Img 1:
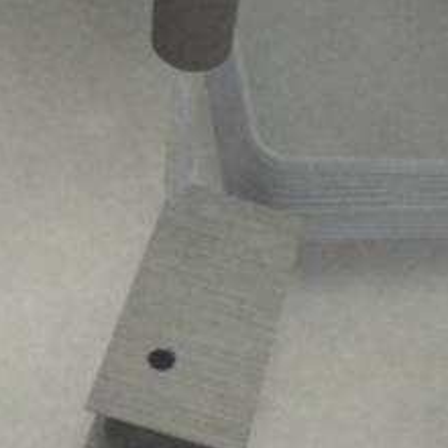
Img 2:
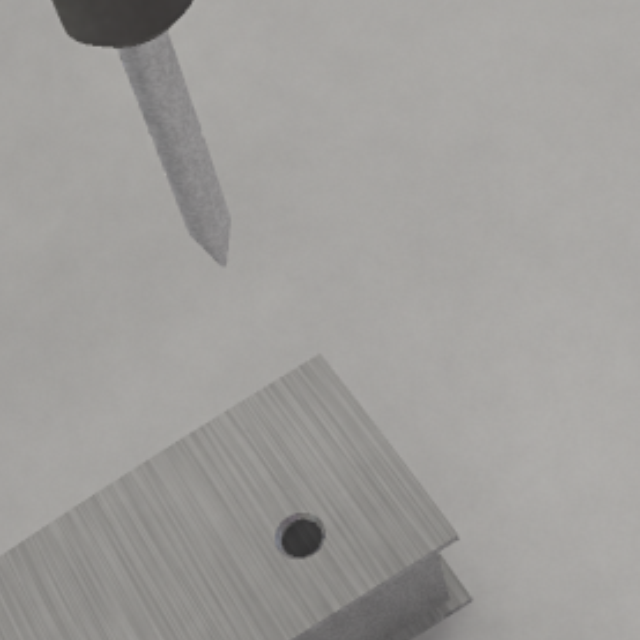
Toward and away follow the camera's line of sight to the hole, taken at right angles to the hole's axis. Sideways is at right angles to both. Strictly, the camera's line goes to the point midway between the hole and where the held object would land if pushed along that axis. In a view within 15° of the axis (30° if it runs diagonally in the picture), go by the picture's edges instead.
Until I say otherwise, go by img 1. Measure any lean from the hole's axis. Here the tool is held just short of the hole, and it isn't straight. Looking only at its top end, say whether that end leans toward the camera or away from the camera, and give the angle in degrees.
Toward the camera, 2°
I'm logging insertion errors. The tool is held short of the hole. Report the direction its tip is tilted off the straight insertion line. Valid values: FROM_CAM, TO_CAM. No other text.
FROM_CAM
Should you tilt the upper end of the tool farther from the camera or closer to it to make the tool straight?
farther
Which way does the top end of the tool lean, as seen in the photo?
Left
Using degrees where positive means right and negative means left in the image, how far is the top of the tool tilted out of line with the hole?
-2°
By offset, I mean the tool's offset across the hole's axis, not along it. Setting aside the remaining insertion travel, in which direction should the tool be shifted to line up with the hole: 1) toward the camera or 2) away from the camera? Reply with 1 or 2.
2
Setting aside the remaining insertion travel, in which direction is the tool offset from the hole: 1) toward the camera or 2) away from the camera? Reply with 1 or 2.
1
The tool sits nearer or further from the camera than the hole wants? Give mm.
Nearer, 6 mm.
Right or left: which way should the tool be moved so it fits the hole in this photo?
right
